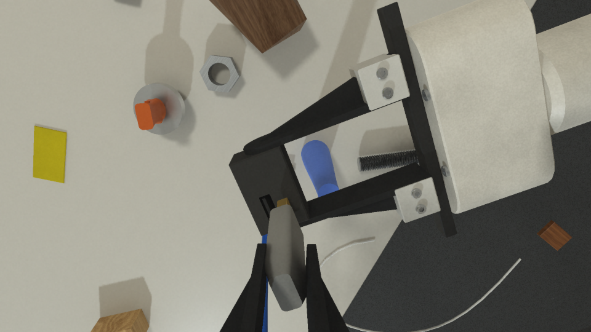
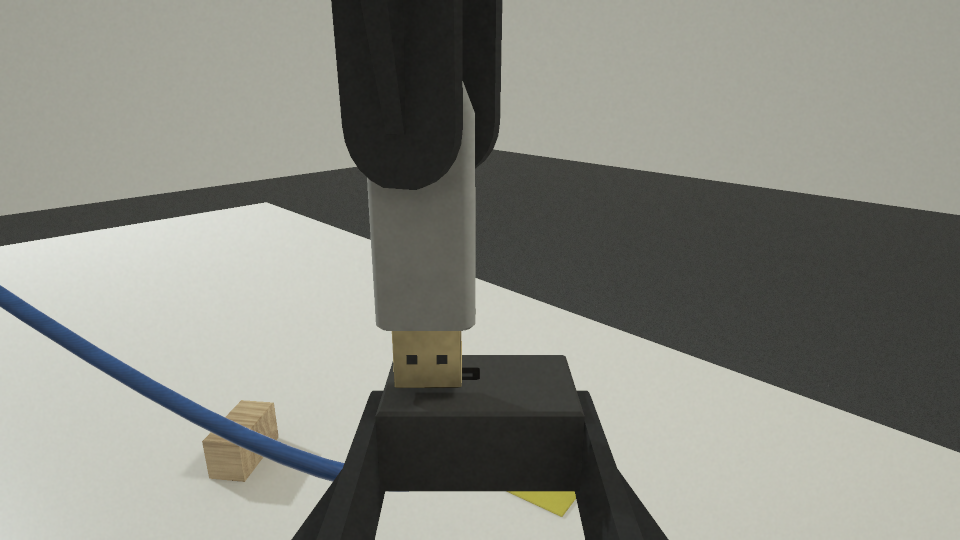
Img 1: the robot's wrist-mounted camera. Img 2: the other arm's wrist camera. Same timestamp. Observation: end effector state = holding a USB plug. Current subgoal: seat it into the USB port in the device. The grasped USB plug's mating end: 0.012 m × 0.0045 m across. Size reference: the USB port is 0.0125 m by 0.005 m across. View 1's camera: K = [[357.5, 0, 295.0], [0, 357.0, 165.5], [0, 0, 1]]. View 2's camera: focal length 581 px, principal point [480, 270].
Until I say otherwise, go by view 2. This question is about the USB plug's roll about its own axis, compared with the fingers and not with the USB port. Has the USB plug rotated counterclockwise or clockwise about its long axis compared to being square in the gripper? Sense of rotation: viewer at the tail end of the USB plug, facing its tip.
counterclockwise

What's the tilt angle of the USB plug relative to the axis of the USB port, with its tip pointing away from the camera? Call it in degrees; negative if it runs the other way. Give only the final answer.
-0.1

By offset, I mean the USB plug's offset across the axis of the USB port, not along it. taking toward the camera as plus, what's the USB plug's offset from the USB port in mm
+6.8 mm

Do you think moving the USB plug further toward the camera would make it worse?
Yes
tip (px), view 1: [287, 210]
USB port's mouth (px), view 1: [269, 208]
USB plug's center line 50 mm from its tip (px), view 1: [285, 285]
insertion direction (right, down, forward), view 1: [-0.01, -0.32, 0.95]
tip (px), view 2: [428, 382]
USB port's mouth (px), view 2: [447, 373]
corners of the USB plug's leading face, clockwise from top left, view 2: [397, 376], [462, 376], [461, 388], [394, 388]
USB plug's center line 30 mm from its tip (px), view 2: [423, 221]
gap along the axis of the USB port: 2.0 mm
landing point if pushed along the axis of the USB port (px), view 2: [429, 391]
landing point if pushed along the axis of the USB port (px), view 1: [287, 208]
